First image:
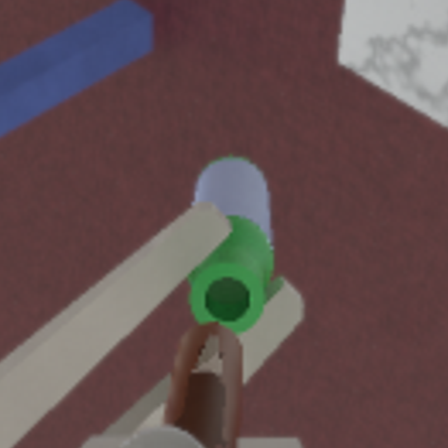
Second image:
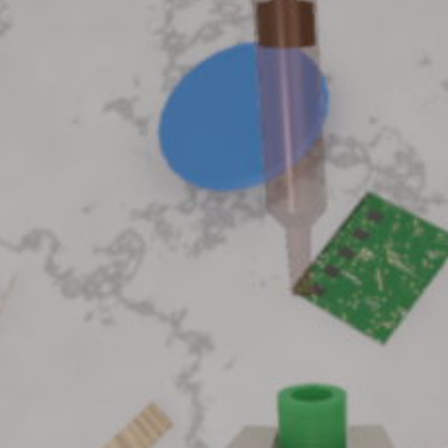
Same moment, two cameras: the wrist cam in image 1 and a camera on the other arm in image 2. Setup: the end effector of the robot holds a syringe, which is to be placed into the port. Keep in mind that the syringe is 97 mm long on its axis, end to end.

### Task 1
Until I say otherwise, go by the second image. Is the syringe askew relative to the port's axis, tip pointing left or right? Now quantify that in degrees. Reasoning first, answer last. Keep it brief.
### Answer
Tip at (301, 294)
30 mm back along its center line: (291, 117)
If it were straight, that would be at (297, 117)
The difference has a component of 5.7 px left
At about 5.92 px/mm, that's 5.7 / 5.92 = 1.0 mm
Its back end leans asin(1.0 / 30) = 2° that way, so its tip points right
Answer: 2° right
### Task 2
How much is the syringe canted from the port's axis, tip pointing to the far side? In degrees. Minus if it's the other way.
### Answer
-1
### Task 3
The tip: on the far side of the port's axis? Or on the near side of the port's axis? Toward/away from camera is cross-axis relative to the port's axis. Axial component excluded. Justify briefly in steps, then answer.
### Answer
The second image: tip at (301, 294), port at (311, 394)
The first image: tip at (213, 331), port at (227, 299)
Let g be the gap along the axis, d the offset away from the second image's camera, and s the offset to the right in the second image
s ≈ -1.4 mm
In the second image it looks 18.3 mm out along the axis: 0.95 g + 0.32 d = 18.3
In the first image it looks 5.4 mm out along the axis: 0.26 g - 0.73 d + 0.63 s = 5.4
Solving: g = 19.8 mm, d = -1.6 mm
Answer: near side
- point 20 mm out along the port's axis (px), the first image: (226, 330)
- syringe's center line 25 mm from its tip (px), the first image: (208, 372)
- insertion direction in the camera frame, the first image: [0.00, -0.36, 0.93]
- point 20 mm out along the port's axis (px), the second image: (309, 291)
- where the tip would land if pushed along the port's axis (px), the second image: (304, 397)
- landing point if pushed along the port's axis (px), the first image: (215, 300)
